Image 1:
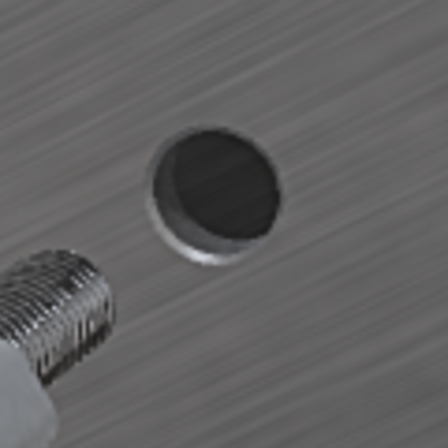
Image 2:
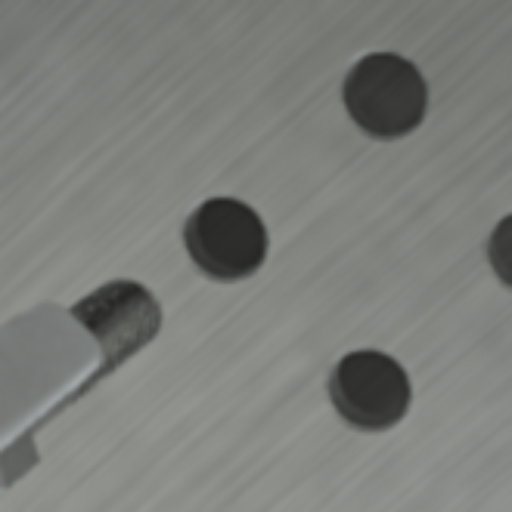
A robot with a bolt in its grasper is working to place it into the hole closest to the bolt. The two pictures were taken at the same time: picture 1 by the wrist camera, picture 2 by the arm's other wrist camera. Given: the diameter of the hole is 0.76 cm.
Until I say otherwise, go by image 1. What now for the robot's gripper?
It's lined up and straight, so push it straight in.
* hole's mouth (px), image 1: [214, 195]
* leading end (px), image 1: [61, 302]
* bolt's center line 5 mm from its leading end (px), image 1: [26, 328]
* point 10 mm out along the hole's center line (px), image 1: [158, 236]
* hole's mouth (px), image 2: [223, 238]
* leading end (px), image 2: [127, 312]
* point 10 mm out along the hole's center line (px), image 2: [186, 265]
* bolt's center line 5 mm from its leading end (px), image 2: [104, 329]
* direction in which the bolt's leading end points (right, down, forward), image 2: [0.05, -0.26, 0.96]
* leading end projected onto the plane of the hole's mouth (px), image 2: [225, 240]
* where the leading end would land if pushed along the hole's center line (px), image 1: [211, 191]
